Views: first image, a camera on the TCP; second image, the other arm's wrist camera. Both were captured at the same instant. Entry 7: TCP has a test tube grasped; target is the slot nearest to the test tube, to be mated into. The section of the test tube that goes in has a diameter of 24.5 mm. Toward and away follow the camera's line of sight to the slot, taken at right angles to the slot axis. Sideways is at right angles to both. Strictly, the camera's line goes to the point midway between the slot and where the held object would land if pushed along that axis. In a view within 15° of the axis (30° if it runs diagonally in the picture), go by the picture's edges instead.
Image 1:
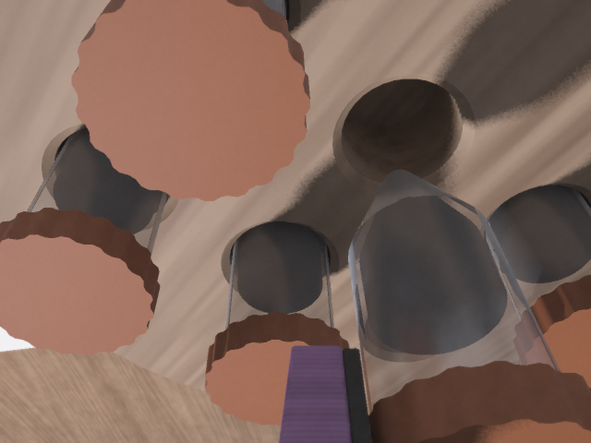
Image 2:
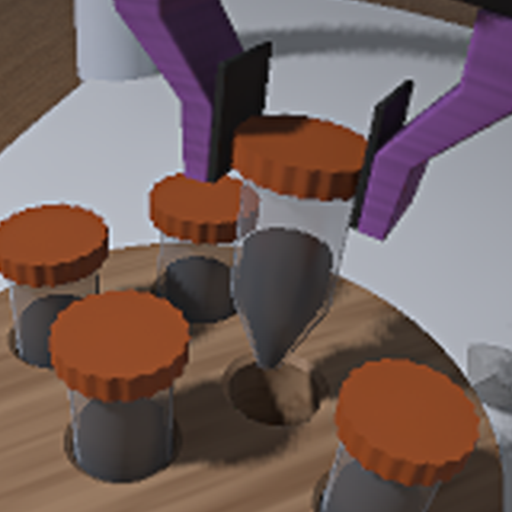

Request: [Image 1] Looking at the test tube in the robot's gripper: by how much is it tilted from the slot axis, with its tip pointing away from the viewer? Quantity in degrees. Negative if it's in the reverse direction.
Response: 2.2
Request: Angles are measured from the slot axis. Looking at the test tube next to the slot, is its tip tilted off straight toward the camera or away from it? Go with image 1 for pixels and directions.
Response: Its tip is tilted off away from the camera.
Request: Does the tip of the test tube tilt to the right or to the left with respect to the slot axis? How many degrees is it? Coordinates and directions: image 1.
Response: left, 0.8 deg
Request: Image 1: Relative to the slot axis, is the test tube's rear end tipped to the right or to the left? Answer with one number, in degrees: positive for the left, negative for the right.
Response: -0.8
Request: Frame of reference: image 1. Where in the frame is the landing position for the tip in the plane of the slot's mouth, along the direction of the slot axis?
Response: [390, 153]
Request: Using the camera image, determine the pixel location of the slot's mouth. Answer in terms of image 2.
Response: [276, 386]
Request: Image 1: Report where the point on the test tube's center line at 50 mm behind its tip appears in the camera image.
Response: [462, 396]
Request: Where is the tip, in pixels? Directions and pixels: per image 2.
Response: [268, 363]
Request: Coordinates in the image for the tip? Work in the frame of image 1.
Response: [398, 182]
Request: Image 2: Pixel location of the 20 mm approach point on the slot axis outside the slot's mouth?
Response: [286, 330]
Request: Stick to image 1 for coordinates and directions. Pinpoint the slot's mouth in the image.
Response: [403, 139]
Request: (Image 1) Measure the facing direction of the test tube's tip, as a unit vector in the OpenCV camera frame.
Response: [-0.02, -0.61, 0.79]
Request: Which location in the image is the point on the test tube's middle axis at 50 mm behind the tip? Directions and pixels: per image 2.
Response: [298, 193]
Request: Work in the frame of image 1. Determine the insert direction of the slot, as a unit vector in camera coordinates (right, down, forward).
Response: [-0.02, -0.64, 0.77]
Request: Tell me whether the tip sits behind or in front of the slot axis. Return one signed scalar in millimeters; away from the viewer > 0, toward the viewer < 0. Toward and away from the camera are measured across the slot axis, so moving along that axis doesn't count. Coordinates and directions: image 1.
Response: 2.5
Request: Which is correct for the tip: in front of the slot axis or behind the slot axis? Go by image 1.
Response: behind
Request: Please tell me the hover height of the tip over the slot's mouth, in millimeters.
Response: 10.5 mm
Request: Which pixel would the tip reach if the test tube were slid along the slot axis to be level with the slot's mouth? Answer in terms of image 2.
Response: [263, 391]
